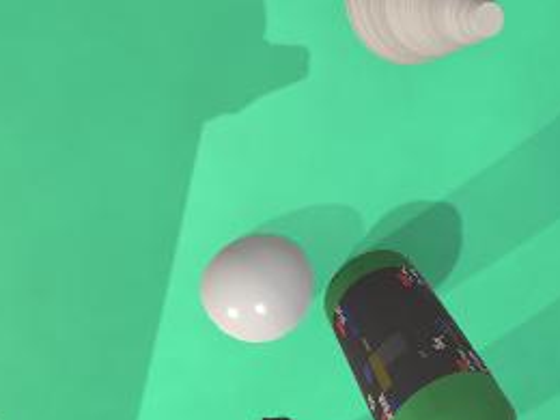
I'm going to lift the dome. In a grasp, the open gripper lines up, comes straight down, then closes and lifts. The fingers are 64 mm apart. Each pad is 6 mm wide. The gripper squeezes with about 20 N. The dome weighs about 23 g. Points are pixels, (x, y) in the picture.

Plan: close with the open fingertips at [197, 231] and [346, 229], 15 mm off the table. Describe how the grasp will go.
The fingers miss it, and close on air.
